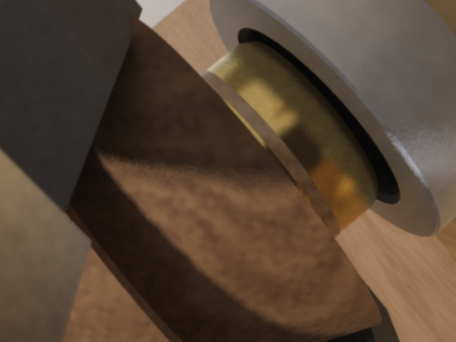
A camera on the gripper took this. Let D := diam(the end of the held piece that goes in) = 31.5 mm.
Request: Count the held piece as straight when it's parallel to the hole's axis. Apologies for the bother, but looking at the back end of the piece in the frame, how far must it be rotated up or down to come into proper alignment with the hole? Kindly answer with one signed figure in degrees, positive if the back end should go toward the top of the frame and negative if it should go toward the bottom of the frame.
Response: -3°
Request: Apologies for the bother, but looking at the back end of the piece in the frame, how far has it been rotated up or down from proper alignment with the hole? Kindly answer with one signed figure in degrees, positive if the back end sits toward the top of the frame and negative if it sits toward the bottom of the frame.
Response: +3°
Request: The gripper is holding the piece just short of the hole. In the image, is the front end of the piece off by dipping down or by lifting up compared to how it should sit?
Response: down
